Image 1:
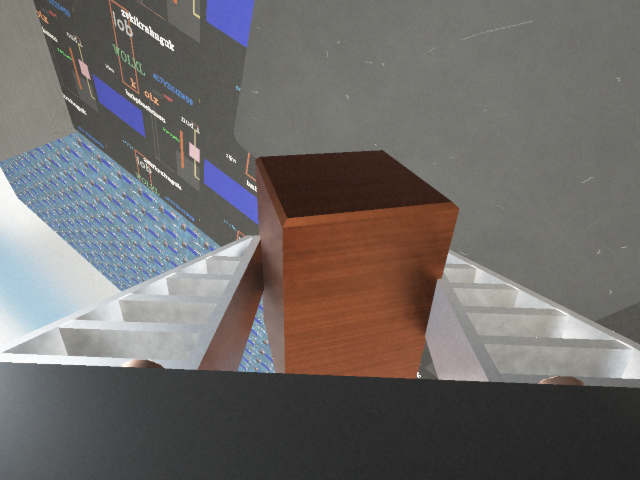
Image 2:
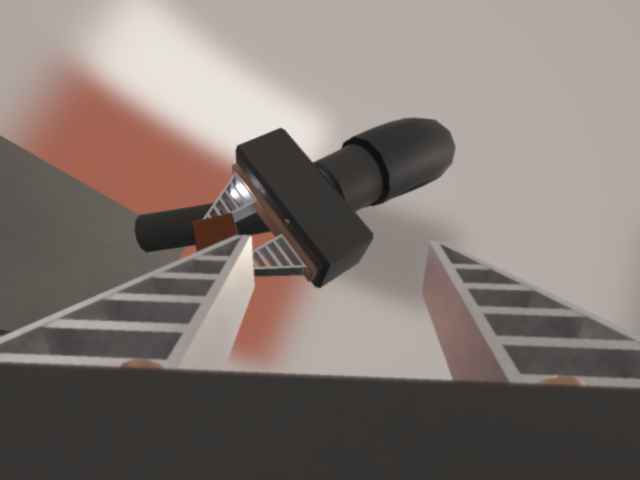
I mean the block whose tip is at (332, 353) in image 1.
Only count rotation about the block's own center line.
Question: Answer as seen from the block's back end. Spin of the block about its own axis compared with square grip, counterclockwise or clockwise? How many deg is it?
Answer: 19 deg counterclockwise
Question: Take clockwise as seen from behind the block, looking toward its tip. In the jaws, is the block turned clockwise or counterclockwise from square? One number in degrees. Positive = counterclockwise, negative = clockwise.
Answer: 19
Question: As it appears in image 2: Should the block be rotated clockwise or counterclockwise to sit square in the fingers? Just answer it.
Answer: Counterclockwise
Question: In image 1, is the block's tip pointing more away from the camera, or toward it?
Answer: Away
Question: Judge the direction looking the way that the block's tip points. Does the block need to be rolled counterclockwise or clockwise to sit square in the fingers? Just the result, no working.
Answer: Clockwise
